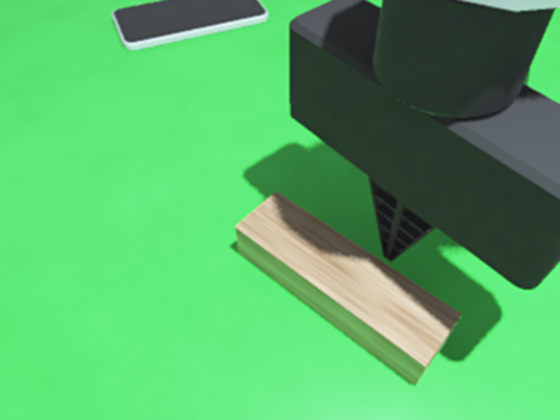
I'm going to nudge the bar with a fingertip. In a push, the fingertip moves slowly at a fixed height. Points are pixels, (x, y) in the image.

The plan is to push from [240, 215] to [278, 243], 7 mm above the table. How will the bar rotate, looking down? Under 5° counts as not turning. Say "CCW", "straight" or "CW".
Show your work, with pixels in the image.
In the image, it goes mostly right.
The center of mass is at [339, 280]. Projected to the push's height, it's at [339, 286].
The push's line passes through the center of mass.
Pushing right, through the center of mass, slides it with almost no turn.
Answer: straight
